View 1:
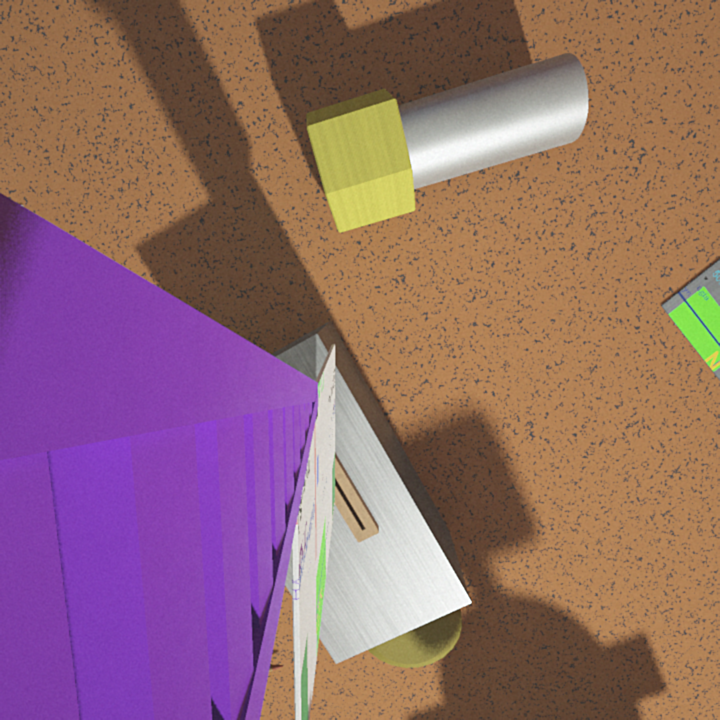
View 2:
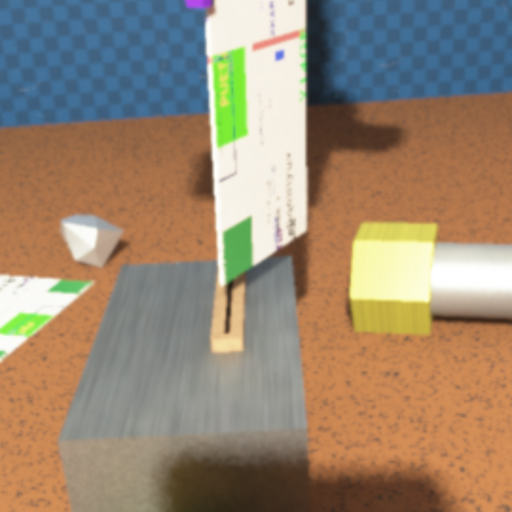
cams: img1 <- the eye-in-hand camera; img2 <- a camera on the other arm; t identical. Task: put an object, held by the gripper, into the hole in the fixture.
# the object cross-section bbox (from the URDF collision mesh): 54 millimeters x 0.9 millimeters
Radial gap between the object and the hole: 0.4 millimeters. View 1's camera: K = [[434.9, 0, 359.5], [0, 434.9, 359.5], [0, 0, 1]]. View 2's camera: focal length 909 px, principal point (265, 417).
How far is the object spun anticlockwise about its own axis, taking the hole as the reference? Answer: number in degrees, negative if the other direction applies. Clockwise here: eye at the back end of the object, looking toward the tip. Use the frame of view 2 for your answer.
-30
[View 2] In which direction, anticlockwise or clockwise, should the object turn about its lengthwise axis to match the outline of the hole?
Anticlockwise
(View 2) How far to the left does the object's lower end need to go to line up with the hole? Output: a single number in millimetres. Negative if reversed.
12
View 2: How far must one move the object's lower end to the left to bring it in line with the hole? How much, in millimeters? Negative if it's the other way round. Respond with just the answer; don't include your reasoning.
12
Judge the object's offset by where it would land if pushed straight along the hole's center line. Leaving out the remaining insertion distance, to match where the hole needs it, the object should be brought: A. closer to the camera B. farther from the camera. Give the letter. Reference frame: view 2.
A
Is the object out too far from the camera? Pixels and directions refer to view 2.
Yes
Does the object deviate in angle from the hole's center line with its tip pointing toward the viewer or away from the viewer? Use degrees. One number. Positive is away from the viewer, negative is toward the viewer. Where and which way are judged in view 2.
1
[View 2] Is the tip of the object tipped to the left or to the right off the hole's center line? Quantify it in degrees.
Left, 2°
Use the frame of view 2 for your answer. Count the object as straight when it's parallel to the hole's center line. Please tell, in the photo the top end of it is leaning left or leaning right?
right
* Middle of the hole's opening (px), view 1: (327, 468)
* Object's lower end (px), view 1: (333, 424)
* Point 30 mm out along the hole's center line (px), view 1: (316, 512)
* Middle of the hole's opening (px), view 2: (229, 296)
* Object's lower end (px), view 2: (266, 256)
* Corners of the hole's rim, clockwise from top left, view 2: (229, 265), (234, 265), (229, 332), (224, 332)
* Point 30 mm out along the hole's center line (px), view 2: (222, 200)
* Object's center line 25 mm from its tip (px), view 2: (264, 178)
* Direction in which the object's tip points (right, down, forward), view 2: [0.03, 0.86, 0.51]
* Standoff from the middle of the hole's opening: 7 mm
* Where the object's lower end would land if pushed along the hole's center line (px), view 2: (267, 276)
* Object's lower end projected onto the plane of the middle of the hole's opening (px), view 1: (335, 418)
